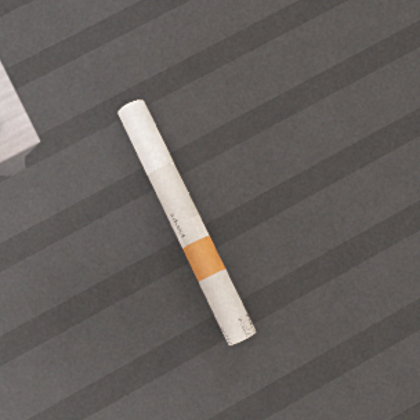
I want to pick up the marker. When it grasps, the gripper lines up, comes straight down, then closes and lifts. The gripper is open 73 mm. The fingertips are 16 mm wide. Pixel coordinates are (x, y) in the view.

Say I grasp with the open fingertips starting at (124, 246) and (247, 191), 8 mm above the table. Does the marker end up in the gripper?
Yes
